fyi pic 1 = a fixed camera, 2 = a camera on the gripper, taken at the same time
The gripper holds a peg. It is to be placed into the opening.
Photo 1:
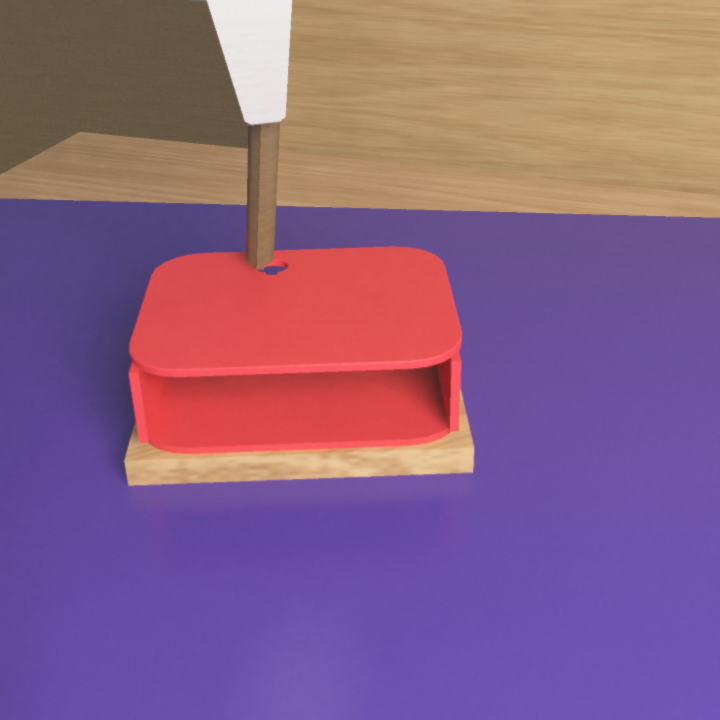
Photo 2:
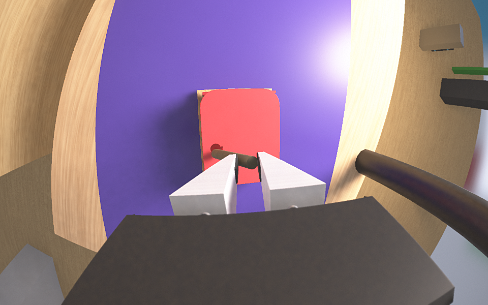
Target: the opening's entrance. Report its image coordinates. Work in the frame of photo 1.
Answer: (271, 265)

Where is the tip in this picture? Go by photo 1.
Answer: (259, 256)

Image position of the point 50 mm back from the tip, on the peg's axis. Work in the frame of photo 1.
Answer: (263, 148)

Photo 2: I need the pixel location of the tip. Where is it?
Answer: (215, 153)

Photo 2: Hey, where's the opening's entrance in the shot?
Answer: (215, 149)

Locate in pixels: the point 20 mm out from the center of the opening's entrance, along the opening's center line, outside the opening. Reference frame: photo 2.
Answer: (217, 153)

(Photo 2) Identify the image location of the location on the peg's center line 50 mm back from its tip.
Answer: (237, 159)

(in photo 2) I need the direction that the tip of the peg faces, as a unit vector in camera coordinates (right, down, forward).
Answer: [-0.50, -0.09, 0.86]

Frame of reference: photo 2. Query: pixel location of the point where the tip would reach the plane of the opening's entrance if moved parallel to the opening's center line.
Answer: (215, 152)

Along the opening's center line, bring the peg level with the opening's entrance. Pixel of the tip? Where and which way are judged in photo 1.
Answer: (260, 265)

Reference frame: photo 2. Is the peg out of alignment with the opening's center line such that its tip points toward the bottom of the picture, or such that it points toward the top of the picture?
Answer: Down

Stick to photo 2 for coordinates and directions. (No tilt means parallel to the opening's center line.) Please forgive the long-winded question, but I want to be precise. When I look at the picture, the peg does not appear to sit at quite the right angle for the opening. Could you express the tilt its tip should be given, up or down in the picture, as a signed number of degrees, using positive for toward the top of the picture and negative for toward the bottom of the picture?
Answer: +6.5°

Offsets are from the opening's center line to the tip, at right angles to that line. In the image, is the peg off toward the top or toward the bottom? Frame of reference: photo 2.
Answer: Bottom

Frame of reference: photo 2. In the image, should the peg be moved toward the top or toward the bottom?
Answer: Top

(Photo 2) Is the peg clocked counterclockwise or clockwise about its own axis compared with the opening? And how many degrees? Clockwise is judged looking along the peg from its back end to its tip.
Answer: Counterclockwise, 3.8°

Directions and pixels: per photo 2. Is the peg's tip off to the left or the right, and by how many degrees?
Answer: The left, 18.1°

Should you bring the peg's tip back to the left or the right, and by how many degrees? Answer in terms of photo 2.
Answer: The right, 18.1°
